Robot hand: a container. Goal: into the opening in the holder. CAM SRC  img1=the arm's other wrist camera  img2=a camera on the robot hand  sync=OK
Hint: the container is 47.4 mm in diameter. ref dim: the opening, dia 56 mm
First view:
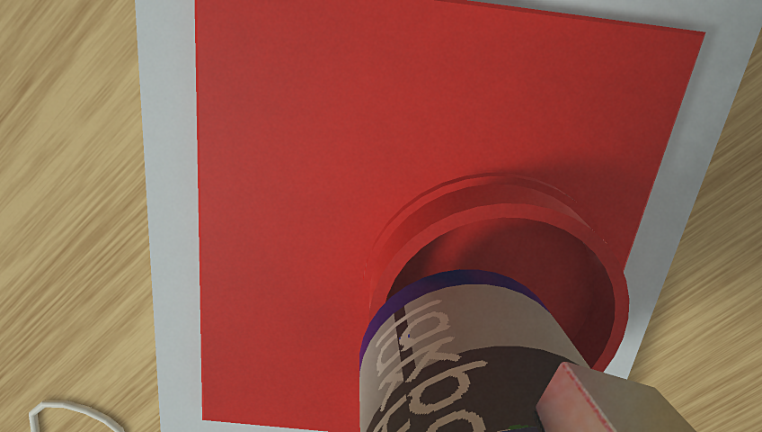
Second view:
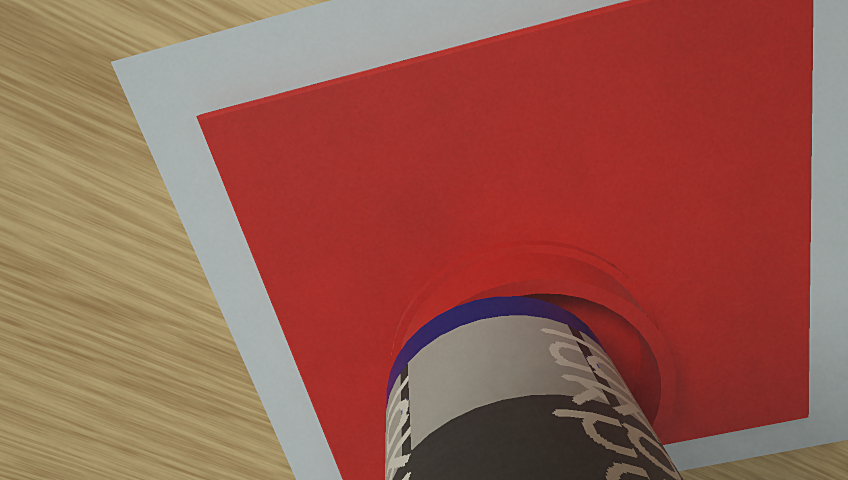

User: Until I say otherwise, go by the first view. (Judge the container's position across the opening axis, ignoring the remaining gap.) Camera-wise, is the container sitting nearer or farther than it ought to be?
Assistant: farther
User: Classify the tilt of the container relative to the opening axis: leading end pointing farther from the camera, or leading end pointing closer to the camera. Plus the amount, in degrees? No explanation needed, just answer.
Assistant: 1° farther
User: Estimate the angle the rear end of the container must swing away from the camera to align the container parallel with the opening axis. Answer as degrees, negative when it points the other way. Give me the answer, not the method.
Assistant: 1
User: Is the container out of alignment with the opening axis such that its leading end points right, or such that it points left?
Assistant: left
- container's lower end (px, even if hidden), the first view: (457, 354)
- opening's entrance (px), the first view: (497, 324)
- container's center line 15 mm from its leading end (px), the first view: (471, 397)
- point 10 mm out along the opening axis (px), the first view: (507, 350)
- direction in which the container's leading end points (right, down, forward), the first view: [-0.05, -0.34, 0.94]
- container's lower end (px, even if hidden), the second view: (496, 387)
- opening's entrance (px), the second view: (535, 404)
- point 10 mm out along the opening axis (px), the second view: (544, 435)
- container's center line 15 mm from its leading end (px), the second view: (510, 438)
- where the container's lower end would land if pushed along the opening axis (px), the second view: (495, 378)
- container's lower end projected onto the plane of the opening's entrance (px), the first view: (455, 346)
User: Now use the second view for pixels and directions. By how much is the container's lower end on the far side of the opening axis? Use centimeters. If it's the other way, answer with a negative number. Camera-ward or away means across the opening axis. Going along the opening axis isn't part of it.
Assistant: -0.9
